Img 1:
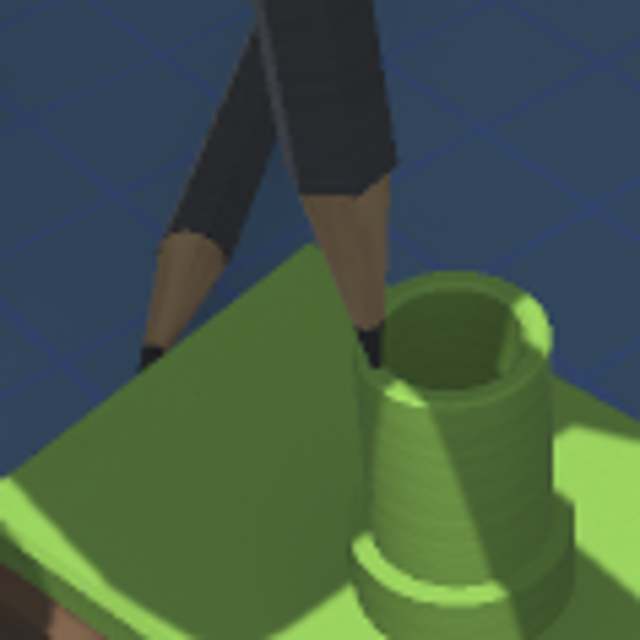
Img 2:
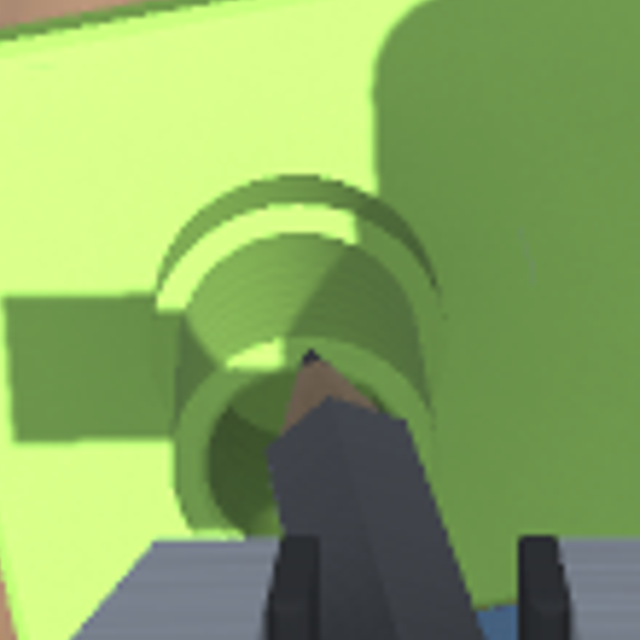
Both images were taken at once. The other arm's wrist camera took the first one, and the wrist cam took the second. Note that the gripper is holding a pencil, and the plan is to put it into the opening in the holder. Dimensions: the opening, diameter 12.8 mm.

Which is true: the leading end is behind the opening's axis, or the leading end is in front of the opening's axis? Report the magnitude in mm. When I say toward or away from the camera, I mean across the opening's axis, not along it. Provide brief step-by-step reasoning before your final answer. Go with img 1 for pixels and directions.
Img 1: leading end at (376, 366), opening at (450, 334)
Img 2: leading end at (310, 357), opening at (305, 466)
Let g be the gap along the axis, d the offset away from img 1's camera, and s the offset to the right in img 1
s ≈ -6.6 mm
In img 1 it looks -2.3 mm out along the axis: 0.73 g + 0.69 d + 0.02 s = -2.3
In img 2 it looks 0.7 mm across the axis (right is positive): 0.78 d - 0.63 s = 0.7
Solving: g = 1.2 mm, d = -4.4 mm
So: 4.4 mm in front
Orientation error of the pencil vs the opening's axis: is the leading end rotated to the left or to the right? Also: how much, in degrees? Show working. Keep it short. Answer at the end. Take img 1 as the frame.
Leading end at (376, 366)
30 mm back along its center line: (325, 79)
If it were straight, that would be at (351, 83)
The difference has a component of 25.8 px to the left
At about 13.13 px/mm, that's 25.8 / 13.13 = 2.0 mm
Its back end leans asin(2.0 / 30) = 4° that way, so its leading end points to the right
So: 4° right
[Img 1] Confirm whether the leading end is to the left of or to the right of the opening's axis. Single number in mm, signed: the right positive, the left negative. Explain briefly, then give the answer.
Leading end at (376, 366), opening at (450, 334)
Gap along the axis ≈ 1.2 mm
Pushed straight in, it lands at (376, 375)
Its miss has a component of 76.7 px to the left
Scale that way ≈ 11.65 px/mm
Offset = 76.7 / 11.65 = 6.6 mm
So: -6.6
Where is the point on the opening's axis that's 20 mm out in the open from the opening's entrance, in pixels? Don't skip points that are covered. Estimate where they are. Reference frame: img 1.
(440, 155)
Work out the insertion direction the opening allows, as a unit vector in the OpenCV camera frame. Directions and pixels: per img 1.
[0.03, 0.78, 0.62]
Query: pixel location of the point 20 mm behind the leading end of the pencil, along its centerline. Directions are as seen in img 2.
(340, 462)
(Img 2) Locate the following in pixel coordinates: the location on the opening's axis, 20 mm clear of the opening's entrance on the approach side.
(312, 594)
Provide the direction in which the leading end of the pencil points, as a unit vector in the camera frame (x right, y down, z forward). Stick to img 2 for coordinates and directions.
[-0.12, -0.27, 0.95]
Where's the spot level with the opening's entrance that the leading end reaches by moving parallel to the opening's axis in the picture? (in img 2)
(309, 350)
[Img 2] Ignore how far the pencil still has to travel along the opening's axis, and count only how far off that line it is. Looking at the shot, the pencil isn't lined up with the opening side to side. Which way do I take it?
Left
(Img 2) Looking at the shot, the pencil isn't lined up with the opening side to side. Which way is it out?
Right
